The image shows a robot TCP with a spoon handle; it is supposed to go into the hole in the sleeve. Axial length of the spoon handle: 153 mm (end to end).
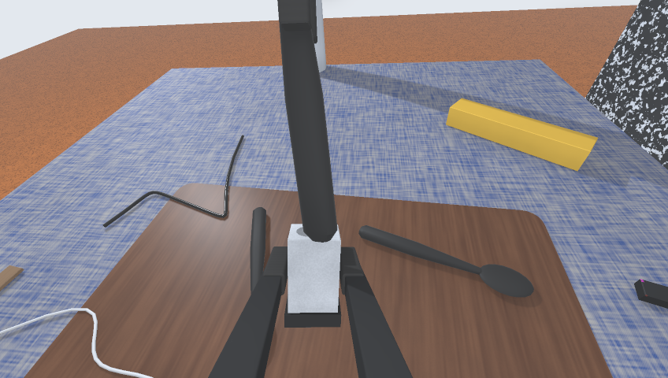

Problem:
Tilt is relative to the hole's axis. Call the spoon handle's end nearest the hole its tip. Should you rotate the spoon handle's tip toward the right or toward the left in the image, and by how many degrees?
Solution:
Toward the left, 8°
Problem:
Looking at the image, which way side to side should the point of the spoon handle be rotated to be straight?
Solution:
Left
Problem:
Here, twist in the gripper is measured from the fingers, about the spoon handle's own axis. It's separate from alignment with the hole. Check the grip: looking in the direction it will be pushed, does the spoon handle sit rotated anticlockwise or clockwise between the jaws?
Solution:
It sits rotated clockwise between the jaws.
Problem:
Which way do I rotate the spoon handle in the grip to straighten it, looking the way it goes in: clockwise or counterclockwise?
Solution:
counterclockwise
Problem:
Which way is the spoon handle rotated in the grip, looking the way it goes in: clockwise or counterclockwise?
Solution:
clockwise
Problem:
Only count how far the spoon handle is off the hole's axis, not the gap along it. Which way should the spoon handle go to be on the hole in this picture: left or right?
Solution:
left
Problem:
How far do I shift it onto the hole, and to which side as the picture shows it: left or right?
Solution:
3.1 mm to the left
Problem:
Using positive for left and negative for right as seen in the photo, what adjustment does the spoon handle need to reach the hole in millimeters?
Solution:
+3.1 mm
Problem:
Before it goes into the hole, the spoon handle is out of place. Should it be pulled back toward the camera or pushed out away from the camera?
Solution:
Pushed out
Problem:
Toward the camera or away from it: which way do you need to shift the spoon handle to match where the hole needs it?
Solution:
Away
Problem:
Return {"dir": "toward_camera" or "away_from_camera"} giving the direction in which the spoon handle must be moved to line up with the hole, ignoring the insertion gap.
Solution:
{"dir": "away_from_camera"}
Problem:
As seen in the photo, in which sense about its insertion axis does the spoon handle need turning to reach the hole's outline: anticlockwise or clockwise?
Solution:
anticlockwise
